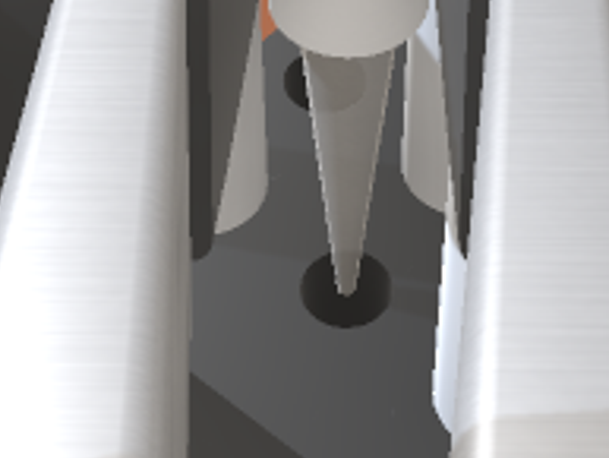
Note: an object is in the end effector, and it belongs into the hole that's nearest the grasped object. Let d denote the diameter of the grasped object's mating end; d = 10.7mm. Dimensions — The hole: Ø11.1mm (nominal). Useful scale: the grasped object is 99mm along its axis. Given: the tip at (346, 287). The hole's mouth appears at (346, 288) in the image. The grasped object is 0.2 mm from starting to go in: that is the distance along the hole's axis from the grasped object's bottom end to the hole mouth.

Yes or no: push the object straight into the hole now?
Yes. It's lined up and straight, so push it straight in.
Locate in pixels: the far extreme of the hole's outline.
(346, 250)
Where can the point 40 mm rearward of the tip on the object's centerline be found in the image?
(348, 68)
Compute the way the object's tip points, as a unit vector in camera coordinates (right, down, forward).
[-0.04, 0.69, 0.72]
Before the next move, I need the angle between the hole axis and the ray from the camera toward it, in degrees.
34.3°
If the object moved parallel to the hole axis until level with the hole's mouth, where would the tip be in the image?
(346, 288)
